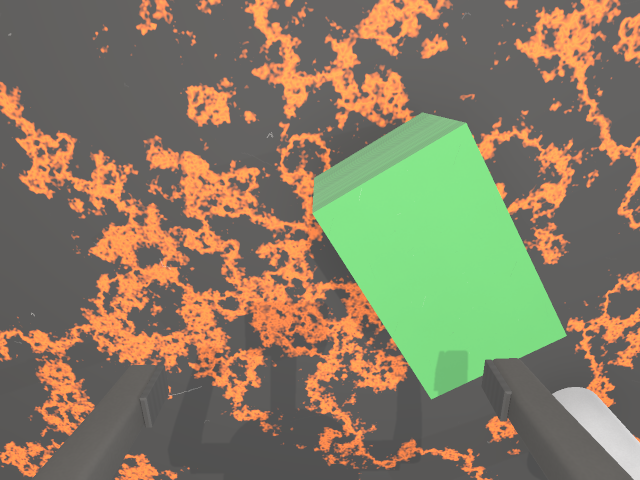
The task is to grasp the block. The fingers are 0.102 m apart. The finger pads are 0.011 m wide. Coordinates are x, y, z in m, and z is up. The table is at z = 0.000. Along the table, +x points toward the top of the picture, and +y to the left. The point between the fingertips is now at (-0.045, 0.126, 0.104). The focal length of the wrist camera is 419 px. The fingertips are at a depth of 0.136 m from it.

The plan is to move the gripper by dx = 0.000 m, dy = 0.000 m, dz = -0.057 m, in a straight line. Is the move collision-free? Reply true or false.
false
